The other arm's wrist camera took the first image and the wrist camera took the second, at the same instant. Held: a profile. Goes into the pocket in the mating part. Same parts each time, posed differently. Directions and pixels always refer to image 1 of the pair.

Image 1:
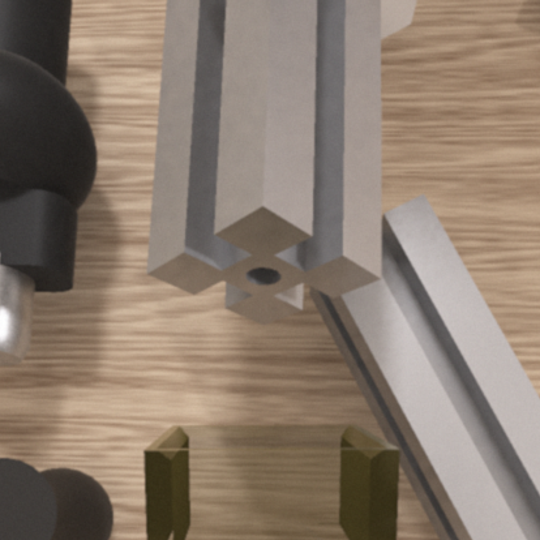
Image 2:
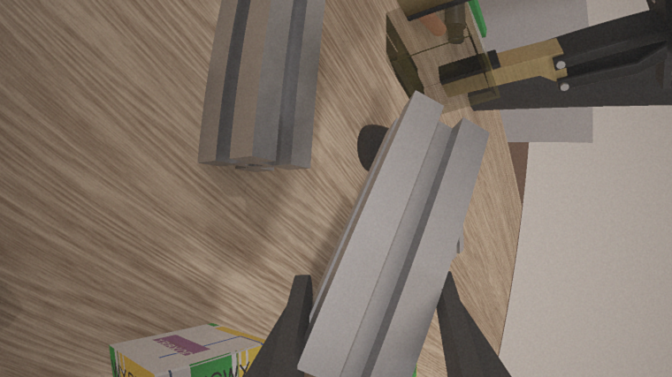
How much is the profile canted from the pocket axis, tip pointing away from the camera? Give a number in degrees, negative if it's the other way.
-21
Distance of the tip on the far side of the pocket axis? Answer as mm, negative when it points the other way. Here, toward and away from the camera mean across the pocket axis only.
7

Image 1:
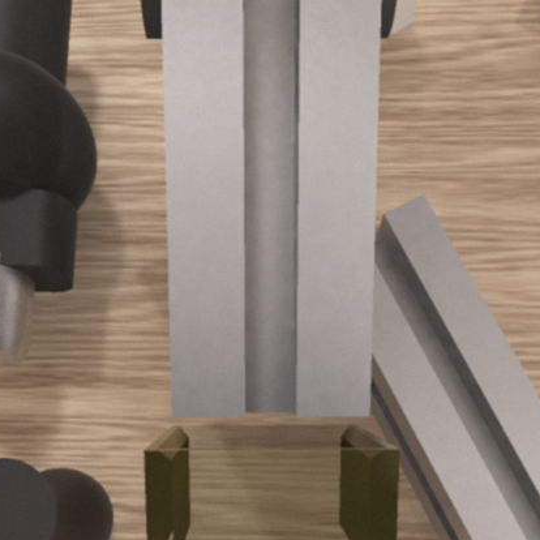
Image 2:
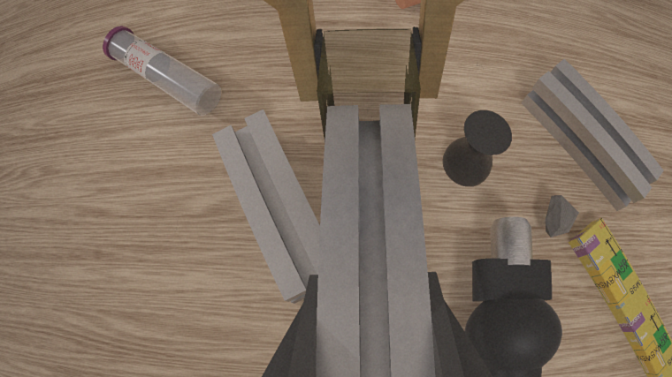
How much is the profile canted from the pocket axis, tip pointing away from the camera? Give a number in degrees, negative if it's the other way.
0
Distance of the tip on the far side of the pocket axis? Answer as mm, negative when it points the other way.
0

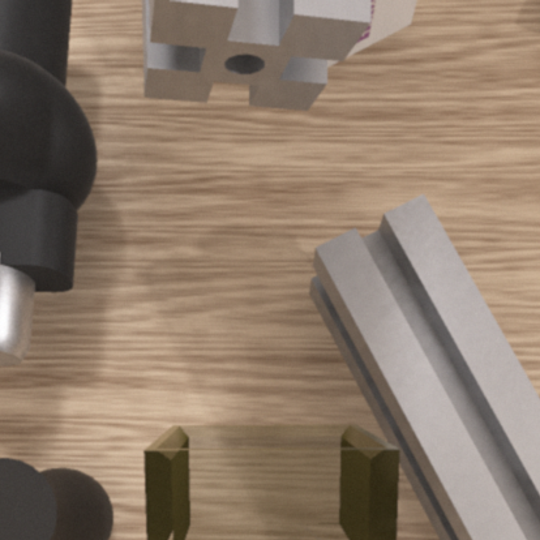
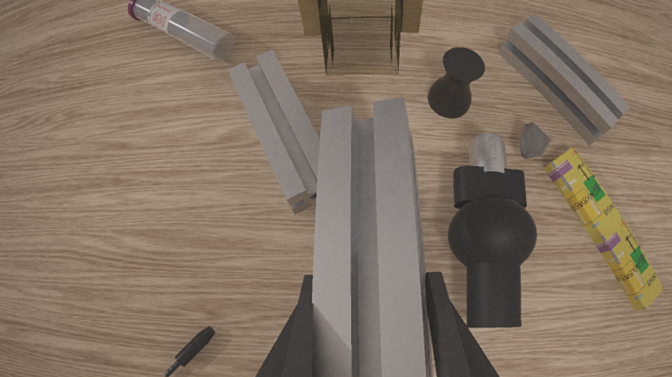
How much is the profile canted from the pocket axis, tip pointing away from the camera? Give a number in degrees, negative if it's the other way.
-1
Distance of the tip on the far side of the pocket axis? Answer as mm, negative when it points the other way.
-2
